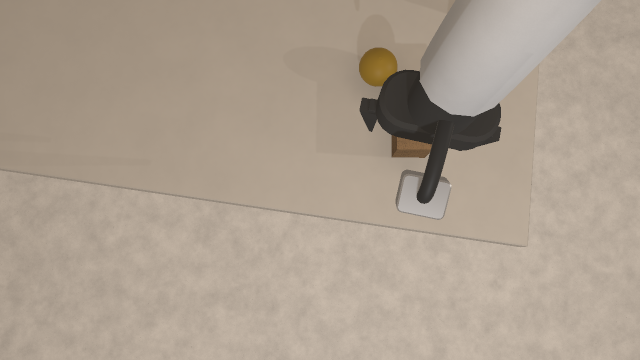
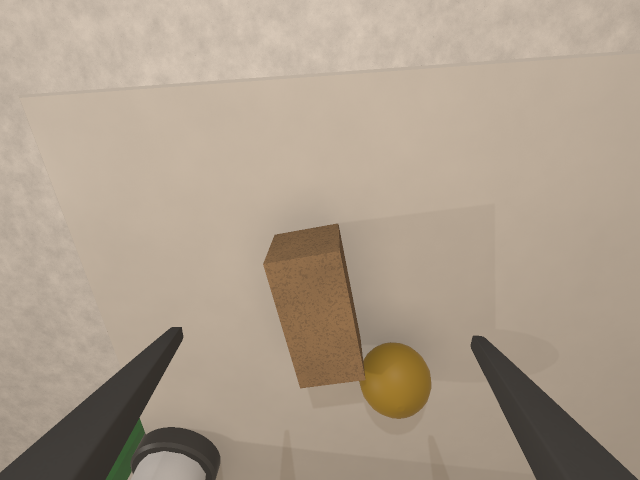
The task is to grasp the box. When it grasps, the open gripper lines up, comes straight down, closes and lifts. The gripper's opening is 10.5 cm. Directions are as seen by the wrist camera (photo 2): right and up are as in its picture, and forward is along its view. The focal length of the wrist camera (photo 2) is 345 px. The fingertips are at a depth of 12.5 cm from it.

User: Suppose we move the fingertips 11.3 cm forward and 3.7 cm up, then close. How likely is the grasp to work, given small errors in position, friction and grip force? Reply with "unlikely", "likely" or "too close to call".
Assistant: unlikely
